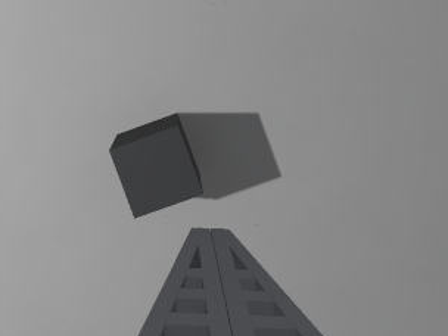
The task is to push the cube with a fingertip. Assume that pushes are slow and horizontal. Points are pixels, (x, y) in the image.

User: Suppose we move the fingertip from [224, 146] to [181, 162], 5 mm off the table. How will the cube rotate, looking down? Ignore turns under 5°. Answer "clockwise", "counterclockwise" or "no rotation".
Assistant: clockwise
